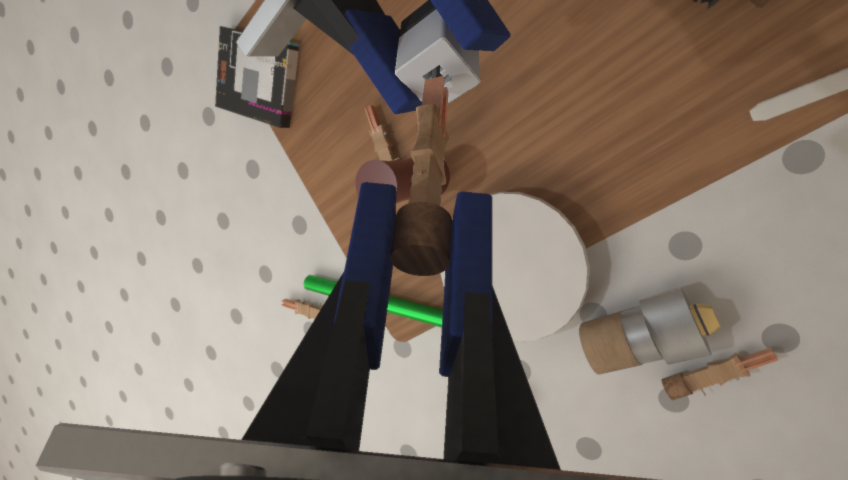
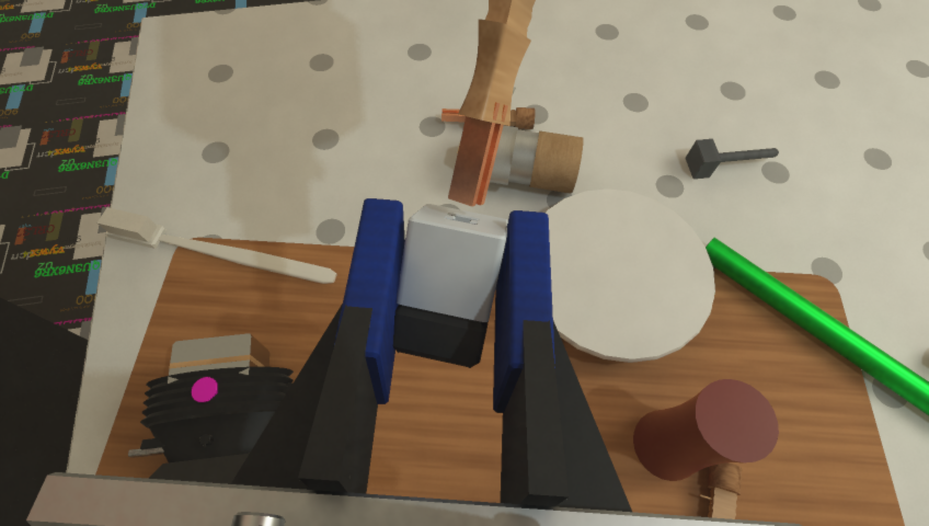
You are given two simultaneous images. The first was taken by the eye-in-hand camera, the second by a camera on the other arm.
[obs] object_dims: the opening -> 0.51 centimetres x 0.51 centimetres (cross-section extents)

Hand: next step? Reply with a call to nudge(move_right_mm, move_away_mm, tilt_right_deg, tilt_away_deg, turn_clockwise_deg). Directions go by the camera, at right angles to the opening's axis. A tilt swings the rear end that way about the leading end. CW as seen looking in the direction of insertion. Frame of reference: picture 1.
nudge(0.2, 0.1, 2, -2, -21)
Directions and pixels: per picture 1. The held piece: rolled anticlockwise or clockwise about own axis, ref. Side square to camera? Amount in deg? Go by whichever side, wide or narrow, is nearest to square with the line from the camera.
22° anticlockwise
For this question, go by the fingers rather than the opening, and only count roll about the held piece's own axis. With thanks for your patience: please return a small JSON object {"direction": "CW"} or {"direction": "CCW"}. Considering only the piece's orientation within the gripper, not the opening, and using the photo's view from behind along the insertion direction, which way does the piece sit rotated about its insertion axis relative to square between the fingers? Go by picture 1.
{"direction": "CCW"}
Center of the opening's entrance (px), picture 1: (437, 78)
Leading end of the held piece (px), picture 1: (436, 85)
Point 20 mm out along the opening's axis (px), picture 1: (435, 133)
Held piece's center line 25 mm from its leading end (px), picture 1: (429, 161)
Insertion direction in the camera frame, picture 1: [0.04, -0.82, 0.57]
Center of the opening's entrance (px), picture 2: (462, 218)
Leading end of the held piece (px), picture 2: (465, 202)
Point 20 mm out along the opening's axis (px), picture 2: (484, 96)
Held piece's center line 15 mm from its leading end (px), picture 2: (487, 111)
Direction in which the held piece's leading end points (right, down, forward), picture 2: [-0.23, 0.93, 0.29]
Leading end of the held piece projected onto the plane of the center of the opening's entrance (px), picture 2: (462, 218)
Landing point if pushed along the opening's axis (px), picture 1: (437, 77)
